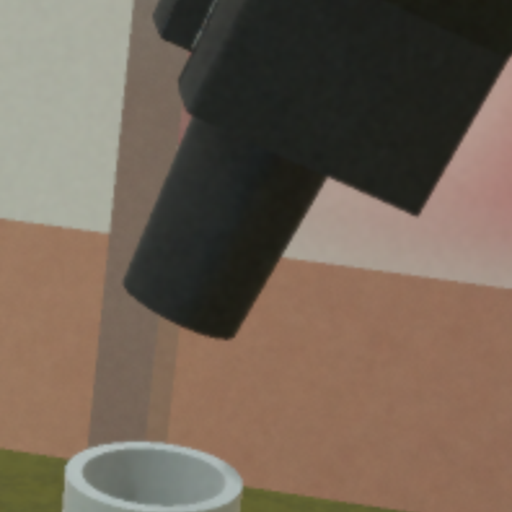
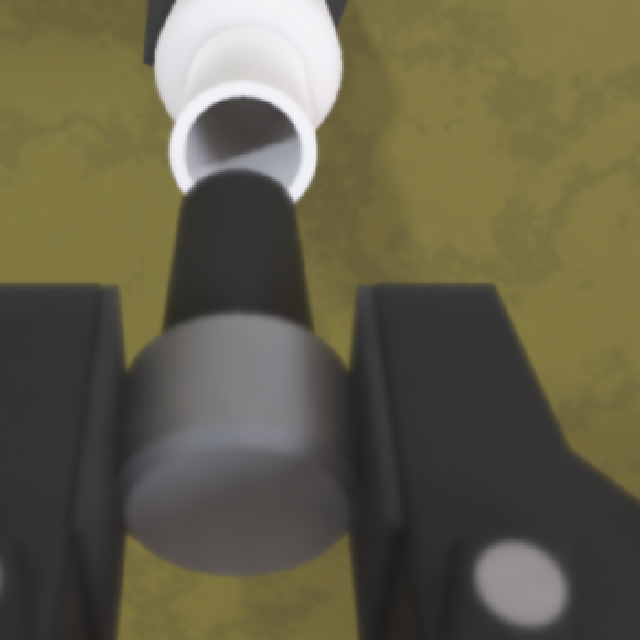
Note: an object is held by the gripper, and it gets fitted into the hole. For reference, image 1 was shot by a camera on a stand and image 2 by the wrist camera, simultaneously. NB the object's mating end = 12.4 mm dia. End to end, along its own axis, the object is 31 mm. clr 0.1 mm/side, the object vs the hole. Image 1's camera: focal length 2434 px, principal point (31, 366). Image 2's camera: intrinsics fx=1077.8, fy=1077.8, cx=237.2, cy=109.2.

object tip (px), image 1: (179, 308)
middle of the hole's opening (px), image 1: (153, 476)
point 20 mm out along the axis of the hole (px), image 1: (172, 258)
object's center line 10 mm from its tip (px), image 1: (230, 204)
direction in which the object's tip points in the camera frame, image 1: [-0.42, 0.86, 0.29]
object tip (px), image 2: (237, 213)
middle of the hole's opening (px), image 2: (243, 153)
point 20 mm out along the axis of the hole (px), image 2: (239, 221)
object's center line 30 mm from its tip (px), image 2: (237, 502)
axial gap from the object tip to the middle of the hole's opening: 16 mm
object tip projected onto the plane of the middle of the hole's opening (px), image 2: (241, 161)
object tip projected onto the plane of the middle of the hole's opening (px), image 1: (163, 477)

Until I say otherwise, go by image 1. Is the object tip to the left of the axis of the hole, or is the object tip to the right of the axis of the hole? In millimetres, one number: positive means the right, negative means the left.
1

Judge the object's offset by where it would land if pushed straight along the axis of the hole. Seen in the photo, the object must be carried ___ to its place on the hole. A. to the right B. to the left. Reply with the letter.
B

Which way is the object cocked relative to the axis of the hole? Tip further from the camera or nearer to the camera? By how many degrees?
nearer, 3.6°

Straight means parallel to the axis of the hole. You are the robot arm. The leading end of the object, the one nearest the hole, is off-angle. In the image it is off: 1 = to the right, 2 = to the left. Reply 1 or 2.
2

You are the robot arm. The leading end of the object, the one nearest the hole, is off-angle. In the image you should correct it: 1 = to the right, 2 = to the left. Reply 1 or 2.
1
